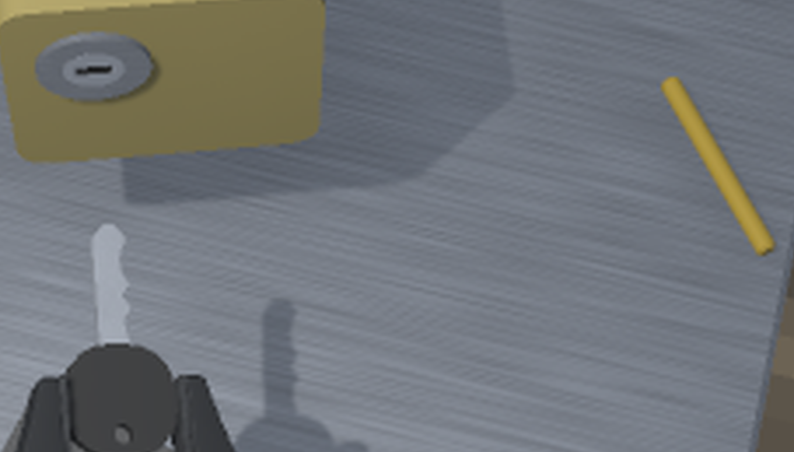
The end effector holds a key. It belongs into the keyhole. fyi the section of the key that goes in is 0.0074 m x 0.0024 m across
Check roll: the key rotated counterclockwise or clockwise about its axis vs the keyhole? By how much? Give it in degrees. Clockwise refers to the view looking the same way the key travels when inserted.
Unclear from this view: probably between 32° clockwise and 14° counterclockwise. I'd look again from closer, or from another side.

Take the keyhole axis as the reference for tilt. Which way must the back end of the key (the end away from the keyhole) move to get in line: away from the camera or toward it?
Toward it

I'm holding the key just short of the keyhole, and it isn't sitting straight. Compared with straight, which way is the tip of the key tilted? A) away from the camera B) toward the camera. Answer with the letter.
B

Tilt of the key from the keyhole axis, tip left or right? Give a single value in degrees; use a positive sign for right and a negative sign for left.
1
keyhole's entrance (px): (93, 70)
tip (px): (106, 226)
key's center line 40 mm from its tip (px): (120, 411)
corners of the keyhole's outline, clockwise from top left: (74, 68), (112, 65), (112, 72), (75, 75)
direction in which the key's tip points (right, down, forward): [-0.09, -0.97, 0.22]
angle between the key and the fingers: 0°
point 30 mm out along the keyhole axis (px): (104, 192)
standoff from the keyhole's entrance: 38.0 mm
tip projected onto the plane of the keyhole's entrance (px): (94, 70)
